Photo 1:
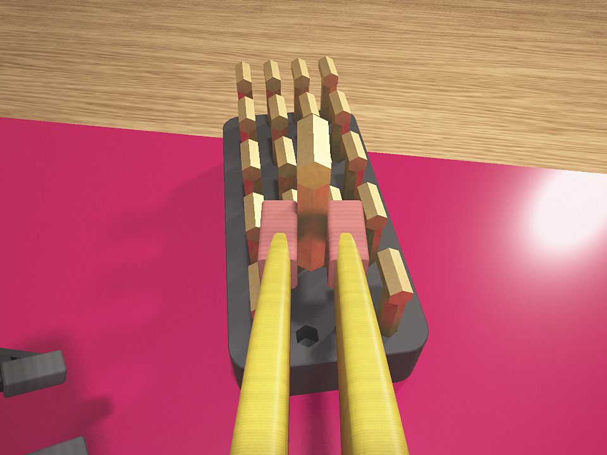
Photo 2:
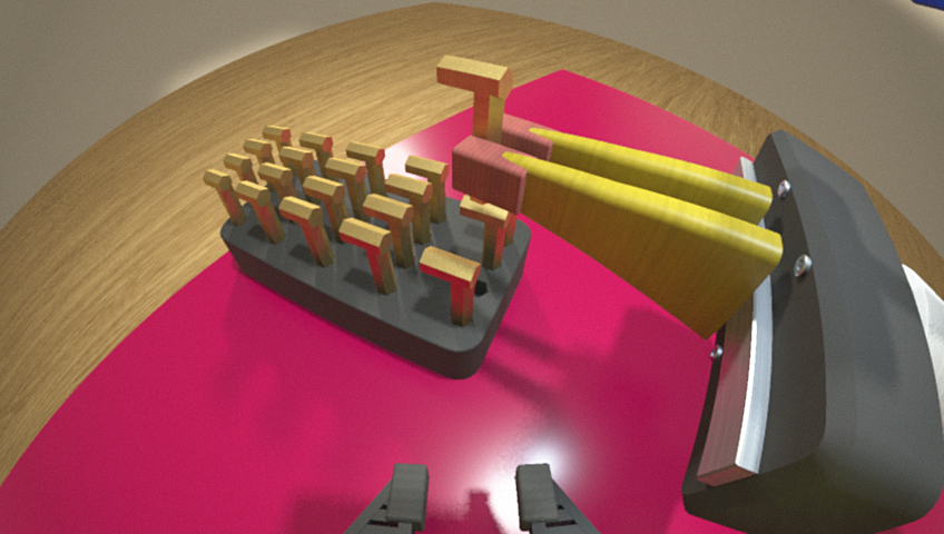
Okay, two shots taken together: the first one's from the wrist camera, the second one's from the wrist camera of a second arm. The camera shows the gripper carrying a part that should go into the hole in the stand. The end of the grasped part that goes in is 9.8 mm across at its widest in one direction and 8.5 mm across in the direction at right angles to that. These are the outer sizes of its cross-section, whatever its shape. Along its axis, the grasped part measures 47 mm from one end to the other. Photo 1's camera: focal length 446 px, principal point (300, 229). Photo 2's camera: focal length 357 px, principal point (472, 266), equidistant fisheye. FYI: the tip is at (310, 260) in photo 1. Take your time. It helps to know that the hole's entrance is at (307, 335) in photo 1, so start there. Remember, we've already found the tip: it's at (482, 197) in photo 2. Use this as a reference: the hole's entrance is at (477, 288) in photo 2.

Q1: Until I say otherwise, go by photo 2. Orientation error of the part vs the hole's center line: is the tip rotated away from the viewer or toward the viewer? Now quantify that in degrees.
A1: 0 degrees

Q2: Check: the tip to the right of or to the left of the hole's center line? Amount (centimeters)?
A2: 0.07 cm left

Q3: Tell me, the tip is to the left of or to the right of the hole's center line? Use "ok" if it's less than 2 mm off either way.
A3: ok

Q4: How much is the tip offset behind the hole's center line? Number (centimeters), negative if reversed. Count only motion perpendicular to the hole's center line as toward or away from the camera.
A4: 0.10

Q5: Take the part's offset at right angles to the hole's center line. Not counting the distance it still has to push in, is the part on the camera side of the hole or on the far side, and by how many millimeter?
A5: On the far side, 1.0 mm.
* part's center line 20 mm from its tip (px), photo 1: (311, 219)
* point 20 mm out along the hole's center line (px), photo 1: (307, 311)
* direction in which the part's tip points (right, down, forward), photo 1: [0.00, 0.65, 0.76]
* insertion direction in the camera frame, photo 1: [0.00, 0.65, 0.76]
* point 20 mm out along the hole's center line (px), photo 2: (479, 258)
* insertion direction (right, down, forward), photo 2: [-0.03, 0.64, 0.77]
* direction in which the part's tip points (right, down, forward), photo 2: [-0.03, 0.64, 0.77]
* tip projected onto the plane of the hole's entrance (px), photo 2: (475, 286)
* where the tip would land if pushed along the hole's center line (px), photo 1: (308, 333)
